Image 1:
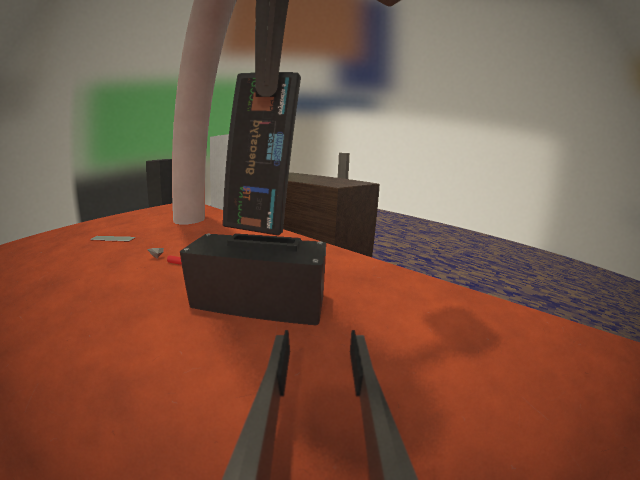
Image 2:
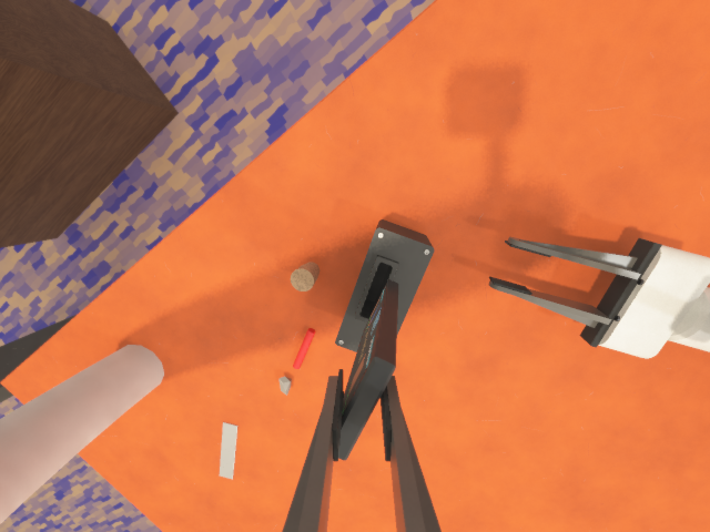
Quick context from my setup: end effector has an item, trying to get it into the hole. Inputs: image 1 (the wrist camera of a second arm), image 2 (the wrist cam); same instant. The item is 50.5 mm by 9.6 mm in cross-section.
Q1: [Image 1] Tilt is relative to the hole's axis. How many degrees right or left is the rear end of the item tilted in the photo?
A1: 5° right.
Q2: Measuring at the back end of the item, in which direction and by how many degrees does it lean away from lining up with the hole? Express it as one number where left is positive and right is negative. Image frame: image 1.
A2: -5°
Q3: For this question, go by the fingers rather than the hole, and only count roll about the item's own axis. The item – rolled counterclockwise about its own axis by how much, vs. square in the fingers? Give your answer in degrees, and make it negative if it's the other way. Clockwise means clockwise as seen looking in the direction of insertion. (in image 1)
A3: -24
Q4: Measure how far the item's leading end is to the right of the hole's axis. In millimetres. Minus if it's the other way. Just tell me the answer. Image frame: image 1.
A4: -9.6
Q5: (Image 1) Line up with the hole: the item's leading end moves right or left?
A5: Right
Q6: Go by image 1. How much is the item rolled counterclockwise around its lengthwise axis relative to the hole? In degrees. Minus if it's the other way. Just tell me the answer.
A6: -4
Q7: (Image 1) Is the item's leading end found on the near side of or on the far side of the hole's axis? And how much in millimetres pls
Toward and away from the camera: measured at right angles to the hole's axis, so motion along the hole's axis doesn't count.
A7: 5.3 mm to the near side
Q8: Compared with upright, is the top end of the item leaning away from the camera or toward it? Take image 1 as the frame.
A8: away
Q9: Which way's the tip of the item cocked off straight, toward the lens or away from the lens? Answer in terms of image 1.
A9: Toward
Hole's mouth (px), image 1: (263, 238)
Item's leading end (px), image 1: (251, 230)
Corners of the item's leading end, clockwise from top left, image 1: (224, 226), (227, 224), (281, 233), (278, 235)
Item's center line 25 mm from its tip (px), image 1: (253, 199)
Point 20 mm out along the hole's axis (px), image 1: (263, 215)
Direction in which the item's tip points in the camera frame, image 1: [-0.12, 0.95, 0.28]
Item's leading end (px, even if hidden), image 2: (380, 307)
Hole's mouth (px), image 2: (375, 292)
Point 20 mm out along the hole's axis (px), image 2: (374, 301)
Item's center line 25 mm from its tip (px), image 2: (378, 319)
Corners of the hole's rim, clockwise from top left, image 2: (379, 262), (393, 266), (371, 320), (359, 315)
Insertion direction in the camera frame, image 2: [0.11, -0.28, 0.95]
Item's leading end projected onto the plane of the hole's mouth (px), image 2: (381, 303)
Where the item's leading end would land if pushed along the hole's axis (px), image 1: (252, 241)
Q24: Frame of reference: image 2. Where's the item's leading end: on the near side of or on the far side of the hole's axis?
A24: Far side
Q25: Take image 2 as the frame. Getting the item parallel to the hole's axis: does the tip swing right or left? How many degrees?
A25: 2 degrees left
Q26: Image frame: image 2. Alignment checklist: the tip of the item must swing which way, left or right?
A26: left
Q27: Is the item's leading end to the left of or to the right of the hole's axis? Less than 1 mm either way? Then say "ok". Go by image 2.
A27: Right
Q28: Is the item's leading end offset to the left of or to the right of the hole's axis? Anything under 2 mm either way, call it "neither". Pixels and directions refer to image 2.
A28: Right
